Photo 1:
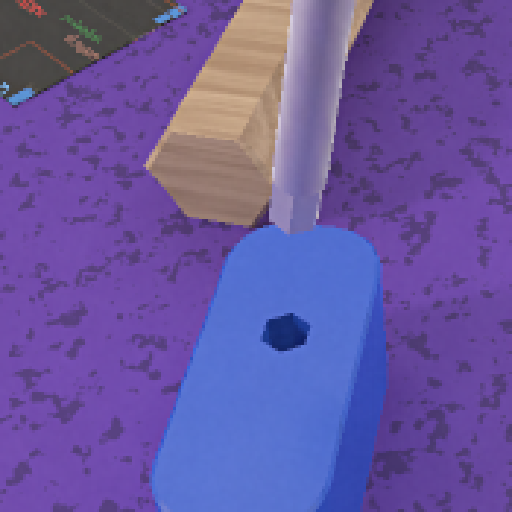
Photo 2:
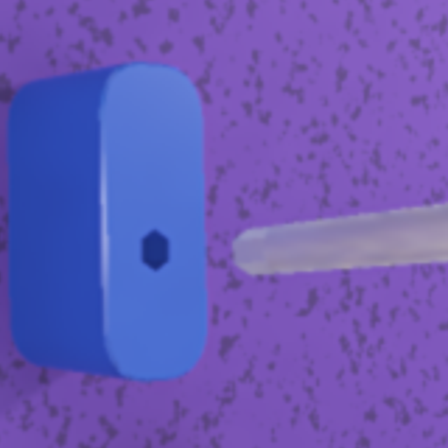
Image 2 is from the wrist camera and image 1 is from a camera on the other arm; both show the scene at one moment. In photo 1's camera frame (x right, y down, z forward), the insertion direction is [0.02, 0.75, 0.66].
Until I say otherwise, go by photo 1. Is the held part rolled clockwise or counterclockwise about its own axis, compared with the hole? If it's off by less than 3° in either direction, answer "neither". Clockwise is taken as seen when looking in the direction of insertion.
neither
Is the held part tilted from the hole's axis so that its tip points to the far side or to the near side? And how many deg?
Far side, 7.7°
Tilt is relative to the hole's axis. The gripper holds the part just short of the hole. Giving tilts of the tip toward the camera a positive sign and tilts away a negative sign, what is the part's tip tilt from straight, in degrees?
-7.7°
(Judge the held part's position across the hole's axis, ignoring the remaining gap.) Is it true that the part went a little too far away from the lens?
No
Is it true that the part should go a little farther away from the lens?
Yes
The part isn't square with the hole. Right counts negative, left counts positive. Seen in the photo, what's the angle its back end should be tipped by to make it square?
9.2°
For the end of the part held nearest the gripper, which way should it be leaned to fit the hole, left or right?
left
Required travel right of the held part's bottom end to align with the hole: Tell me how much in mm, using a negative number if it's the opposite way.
-4
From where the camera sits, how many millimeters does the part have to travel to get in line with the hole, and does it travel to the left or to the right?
4 mm, to the left
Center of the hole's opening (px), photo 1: (286, 332)
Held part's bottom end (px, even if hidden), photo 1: (293, 216)
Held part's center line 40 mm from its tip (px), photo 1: (319, 35)
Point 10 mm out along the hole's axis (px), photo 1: (280, 293)
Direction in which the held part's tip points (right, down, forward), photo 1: [-0.16, 0.67, 0.73]
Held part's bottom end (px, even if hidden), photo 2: (248, 252)
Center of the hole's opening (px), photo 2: (155, 250)
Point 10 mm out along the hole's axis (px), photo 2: (190, 250)
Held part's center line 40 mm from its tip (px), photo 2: (408, 236)
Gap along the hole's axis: 29 mm
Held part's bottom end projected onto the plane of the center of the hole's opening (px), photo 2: (141, 250)
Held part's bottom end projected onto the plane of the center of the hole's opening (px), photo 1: (308, 334)
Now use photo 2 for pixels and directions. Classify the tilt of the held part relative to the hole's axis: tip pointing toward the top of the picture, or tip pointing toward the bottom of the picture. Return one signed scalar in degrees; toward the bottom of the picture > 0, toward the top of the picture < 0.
4.1
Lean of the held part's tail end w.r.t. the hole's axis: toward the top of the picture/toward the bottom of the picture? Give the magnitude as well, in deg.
Up, 4.1°
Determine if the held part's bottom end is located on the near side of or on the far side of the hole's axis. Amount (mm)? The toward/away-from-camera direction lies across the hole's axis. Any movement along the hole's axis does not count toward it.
Near side, 4 mm
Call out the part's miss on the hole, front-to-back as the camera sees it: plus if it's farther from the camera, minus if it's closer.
-4 mm
